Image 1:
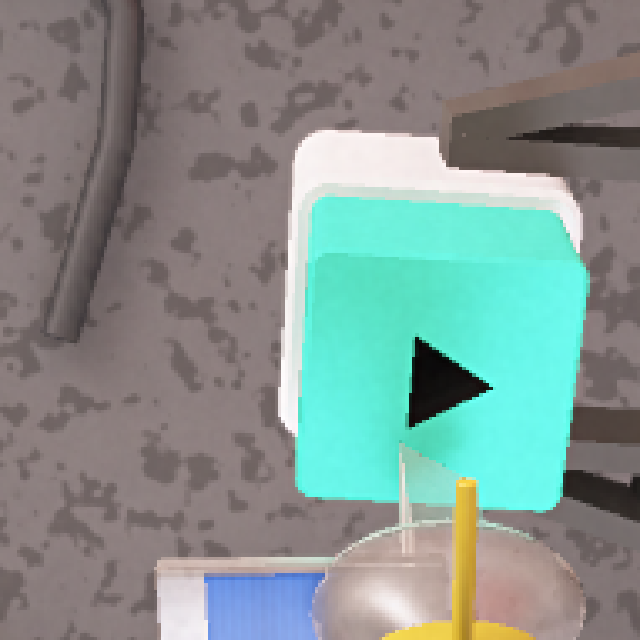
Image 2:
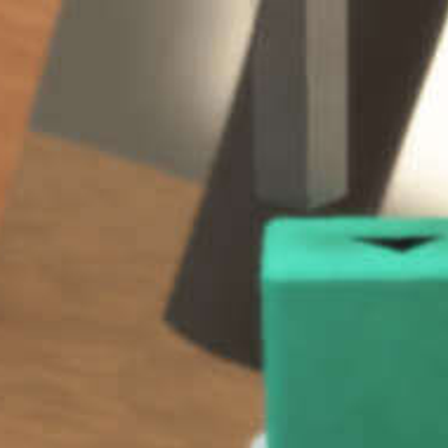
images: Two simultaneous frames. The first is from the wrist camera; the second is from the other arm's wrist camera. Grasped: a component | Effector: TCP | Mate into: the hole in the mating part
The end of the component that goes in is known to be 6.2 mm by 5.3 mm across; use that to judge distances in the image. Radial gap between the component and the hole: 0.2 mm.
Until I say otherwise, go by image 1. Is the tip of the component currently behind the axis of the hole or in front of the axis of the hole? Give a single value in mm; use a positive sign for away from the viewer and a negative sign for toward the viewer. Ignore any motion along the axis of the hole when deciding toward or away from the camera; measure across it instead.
6.0
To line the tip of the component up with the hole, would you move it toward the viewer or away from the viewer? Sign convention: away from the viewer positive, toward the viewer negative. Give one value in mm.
-6.0
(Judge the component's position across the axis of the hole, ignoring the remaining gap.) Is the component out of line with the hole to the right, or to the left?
left
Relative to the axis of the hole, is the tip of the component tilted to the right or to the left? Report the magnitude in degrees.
Left, 1.0°
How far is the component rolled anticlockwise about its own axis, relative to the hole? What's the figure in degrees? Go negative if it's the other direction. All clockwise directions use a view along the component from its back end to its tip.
4.4
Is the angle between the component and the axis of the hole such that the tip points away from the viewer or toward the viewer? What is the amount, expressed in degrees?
Toward, 0.3°
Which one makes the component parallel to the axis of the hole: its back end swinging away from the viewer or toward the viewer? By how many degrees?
Toward, 0.3°
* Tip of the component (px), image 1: [424, 482]
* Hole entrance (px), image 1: [438, 384]
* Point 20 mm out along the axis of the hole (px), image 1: [456, 482]
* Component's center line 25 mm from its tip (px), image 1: [451, 628]
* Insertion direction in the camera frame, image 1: [0.00, -0.48, 0.88]
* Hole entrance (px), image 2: [398, 242]
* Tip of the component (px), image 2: [303, 202]
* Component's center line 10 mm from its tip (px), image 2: [301, 41]
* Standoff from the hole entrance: 2.6 mm
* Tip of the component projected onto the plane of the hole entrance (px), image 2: [303, 241]
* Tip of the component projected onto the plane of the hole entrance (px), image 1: [422, 469]
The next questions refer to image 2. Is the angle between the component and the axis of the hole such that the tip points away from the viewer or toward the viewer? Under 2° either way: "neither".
neither
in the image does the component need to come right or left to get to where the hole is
right
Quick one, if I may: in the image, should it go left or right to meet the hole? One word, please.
right
